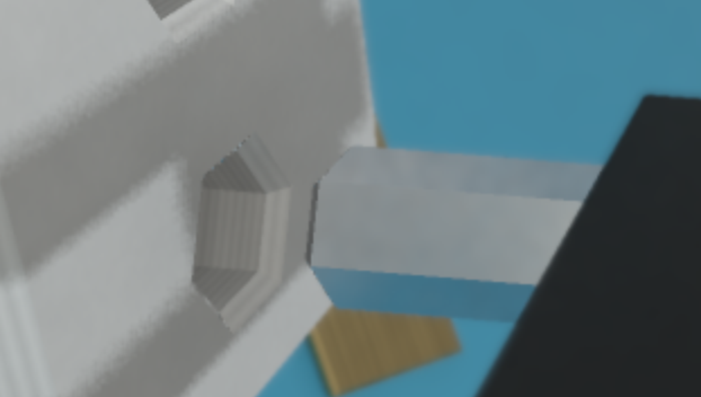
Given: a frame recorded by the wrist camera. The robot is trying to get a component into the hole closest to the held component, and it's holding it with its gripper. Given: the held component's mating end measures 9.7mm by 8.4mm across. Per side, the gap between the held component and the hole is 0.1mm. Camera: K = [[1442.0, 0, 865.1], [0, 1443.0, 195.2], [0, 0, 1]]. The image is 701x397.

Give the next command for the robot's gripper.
Shift the component 1 mm toward the bottom of the picture and 2 mm to the far side. Then guide it straight in.
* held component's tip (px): [334, 225]
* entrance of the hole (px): [244, 232]
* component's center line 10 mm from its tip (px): [500, 239]
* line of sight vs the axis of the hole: 62°
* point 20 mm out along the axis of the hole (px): [563, 261]
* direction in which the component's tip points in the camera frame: [-1.00, -0.08, 0.04]
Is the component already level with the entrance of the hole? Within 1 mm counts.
no
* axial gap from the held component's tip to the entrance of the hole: 7 mm
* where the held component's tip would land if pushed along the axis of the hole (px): [229, 216]
